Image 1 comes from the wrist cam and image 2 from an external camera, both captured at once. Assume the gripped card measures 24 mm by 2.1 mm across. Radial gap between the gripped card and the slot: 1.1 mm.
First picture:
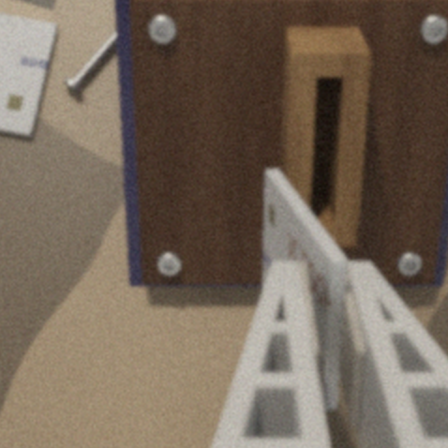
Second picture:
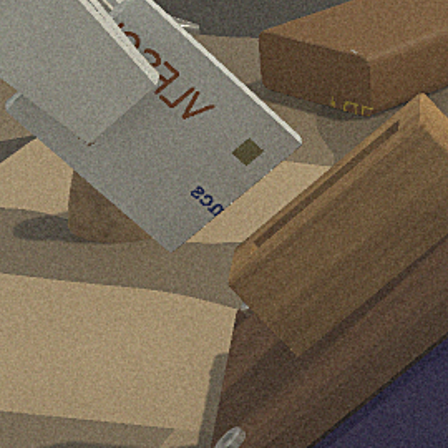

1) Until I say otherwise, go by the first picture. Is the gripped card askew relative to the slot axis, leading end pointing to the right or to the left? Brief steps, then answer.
Leading end at (269, 236)
30 mm back along its center line: (330, 331)
If it were straight, that would be at (279, 336)
The difference has a component of 51.3 px to the right
At about 7.29 px/mm, that's 51.3 / 7.29 = 7.0 mm
Its back end leans asin(7.0 / 30) = 13° that way, so its leading end points to the left
Answer: Left
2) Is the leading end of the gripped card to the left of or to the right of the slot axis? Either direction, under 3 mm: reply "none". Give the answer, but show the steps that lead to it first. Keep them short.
Leading end at (269, 236), slot at (325, 155)
Gap along the axis ≈ 4.7 mm
Pushed straight in, it lands at (268, 224)
Its miss has a component of 67.8 px to the left
Scale that way ≈ 6.07 px/mm
Offset = 67.8 / 6.07 = 11.2 mm
Answer: Left
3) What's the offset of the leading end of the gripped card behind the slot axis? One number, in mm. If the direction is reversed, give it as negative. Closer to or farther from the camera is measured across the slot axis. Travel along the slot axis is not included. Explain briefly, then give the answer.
The first picture: leading end at (269, 236), slot at (325, 155)
The second picture: leading end at (236, 196), slot at (324, 186)
Let g be the gap along the axis, d the offset away from the first picture's camera, and s the offset to the right in the first picture
s ≈ -11.2 mm
In the first picture it looks 10.6 mm out along the axis: 0.39 g + 0.92 d + 0.08 s = 10.6
In the second picture it looks 7.4 mm out along the axis: 0.97 g + 0.02 d - 0.24 s = 7.4
Solving: g = 4.6 mm, d = 10.5 mm
Answer: 10.5
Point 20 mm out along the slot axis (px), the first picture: (338, 208)
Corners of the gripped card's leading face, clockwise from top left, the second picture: (170, 245), (301, 137), (303, 145), (171, 254)
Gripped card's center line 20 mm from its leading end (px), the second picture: (134, 105)
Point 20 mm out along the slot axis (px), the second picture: (221, 79)
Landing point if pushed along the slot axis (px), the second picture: (259, 220)
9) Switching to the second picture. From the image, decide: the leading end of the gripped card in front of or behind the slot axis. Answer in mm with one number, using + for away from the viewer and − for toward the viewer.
12.3
